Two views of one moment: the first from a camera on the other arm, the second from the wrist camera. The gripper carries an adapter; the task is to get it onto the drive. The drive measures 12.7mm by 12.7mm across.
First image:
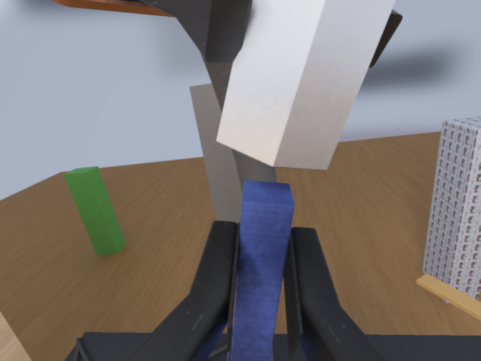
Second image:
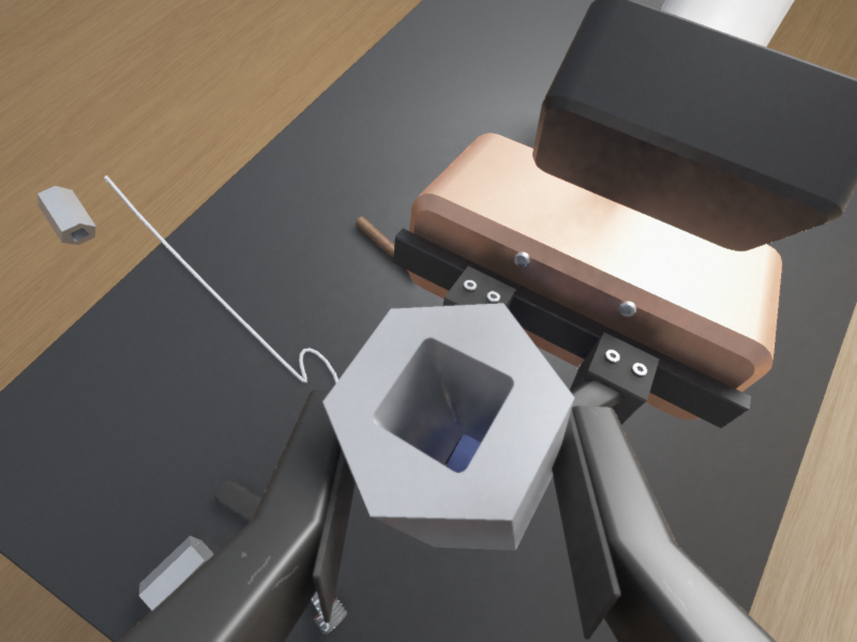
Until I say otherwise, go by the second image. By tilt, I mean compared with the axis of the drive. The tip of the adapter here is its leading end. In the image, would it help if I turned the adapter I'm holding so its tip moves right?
No

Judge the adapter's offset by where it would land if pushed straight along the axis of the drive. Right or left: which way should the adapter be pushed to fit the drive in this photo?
It should be pushed to the right.

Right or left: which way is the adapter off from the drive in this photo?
It's off to the left.

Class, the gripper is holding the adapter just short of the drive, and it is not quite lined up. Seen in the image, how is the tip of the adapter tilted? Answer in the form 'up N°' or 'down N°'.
down 5°

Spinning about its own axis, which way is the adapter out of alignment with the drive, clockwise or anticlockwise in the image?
It's out clockwise.

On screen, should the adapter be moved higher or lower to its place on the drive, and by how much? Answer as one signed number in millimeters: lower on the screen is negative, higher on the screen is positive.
+3.8 mm

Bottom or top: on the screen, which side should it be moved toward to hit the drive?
top
